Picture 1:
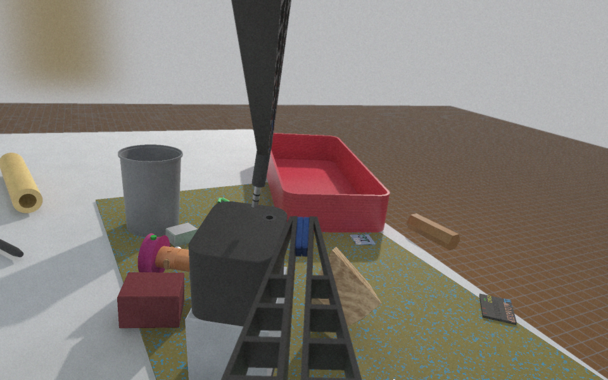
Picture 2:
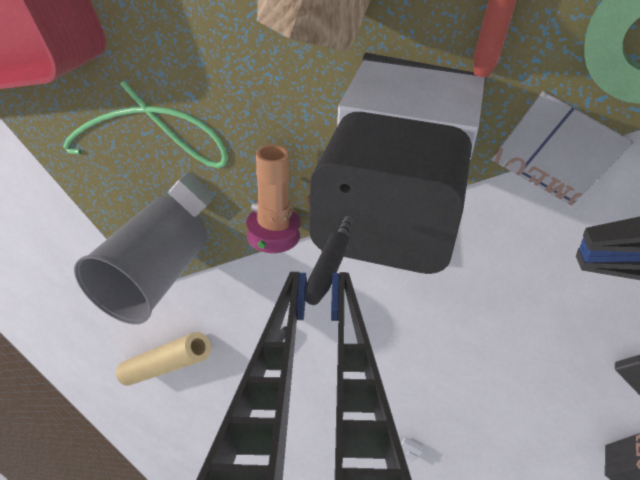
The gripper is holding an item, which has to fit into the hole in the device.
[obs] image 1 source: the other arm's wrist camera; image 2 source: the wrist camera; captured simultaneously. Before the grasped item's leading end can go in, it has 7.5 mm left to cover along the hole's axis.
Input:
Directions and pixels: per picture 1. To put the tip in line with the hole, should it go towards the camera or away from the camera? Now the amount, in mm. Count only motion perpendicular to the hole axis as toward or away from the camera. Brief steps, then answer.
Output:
Picture 1: tip at (254, 207), hole at (269, 217)
Picture 2: tip at (349, 219), hole at (345, 188)
Let g be the gap along the axis, d the offset away from picture 1's camera, and s the offset to the right in picture 1
s ≈ -8.2 mm
In picture 1 it looks 5.2 mm out along the axis: 0.86 g + 0.51 d + 0.01 s = 5.2
In picture 2 it looks 5.7 mm across the axis (right is positive): -0.89 d - 0.45 s = 5.7
Solving: g = 7.5 mm, d = -2.3 mm
=> 2.3 mm away
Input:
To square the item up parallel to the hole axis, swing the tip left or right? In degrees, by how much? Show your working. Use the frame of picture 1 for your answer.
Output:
Tip at (254, 207)
30 mm back along its center line: (262, 156)
If it were straight, that would be at (255, 155)
The difference has a component of 7.0 px right
At about 1.99 px/mm, that's 7.0 / 1.99 = 3.5 mm
Its tail end leans asin(3.5 / 30) = 7° that way, so its tip points left
=> 7 degrees right
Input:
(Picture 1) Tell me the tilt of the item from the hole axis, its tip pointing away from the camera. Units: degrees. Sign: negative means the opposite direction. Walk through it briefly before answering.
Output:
If it were straight, the item would be seen about 61° from end-on
It's seen about 60° from end-on
Its tail end leans 61 - 60 = 1° towards the camera, so its tip points away from the camera
=> 1
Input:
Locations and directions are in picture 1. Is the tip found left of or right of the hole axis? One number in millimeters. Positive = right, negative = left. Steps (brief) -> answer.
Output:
Tip at (254, 207), hole at (269, 217)
Gap along the axis ≈ 7.5 mm
Pushed straight in, it lands at (254, 219)
Its miss has a component of 15.1 px left
Scale that way ≈ 1.84 px/mm
Offset = 15.1 / 1.84 = 8.2 mm
=> -8.2
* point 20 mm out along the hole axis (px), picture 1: (270, 184)
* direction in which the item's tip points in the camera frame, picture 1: [-0.19, 0.87, 0.45]
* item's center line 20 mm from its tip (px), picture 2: (334, 250)
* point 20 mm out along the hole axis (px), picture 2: (330, 221)
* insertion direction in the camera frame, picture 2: [0.27, -0.62, 0.73]
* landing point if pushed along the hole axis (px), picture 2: (354, 207)
